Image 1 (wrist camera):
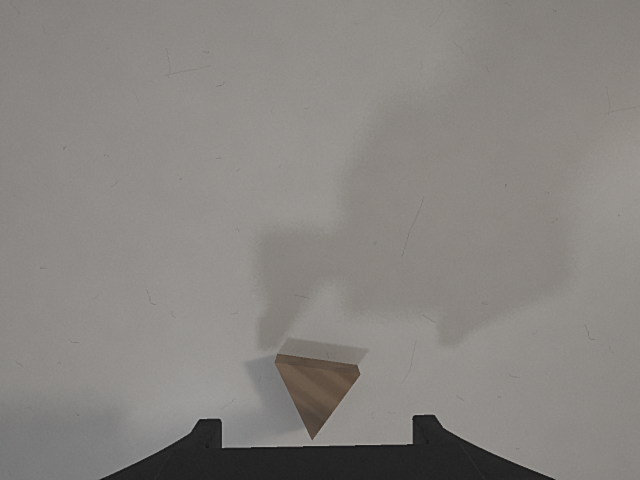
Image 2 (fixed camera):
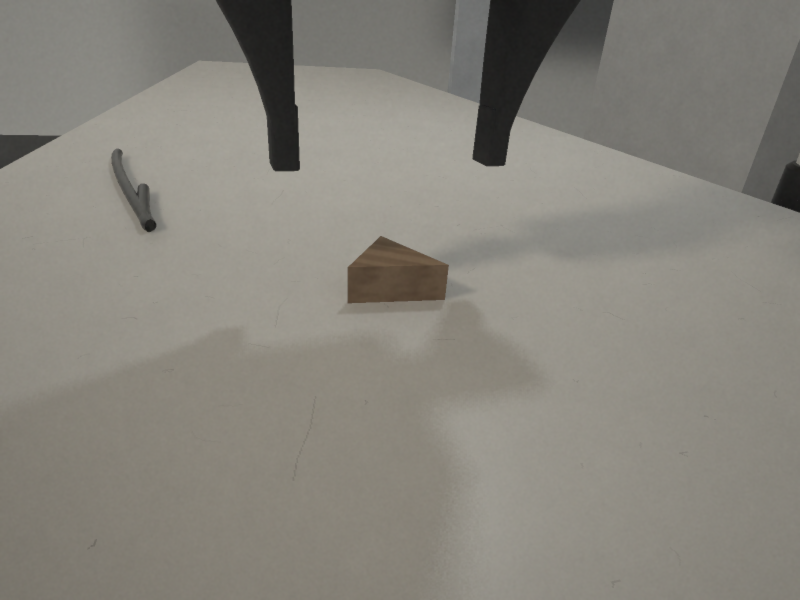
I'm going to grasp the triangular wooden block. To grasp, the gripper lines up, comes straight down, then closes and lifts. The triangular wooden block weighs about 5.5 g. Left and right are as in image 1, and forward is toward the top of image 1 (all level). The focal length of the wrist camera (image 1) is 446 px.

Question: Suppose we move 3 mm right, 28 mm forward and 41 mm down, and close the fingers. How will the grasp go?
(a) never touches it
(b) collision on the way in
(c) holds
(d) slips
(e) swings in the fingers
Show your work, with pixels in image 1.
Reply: Open fingertips: [247, 333] and [399, 331]
Their height above the table: 8 mm
Way in: clear.
Between the pads: nothing. They close 7 mm to the side of it.
Answer: a

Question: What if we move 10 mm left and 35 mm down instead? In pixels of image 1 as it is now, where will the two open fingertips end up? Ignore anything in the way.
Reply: [215, 400] and [372, 397]

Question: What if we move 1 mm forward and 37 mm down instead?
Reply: [239, 396] and [394, 393]
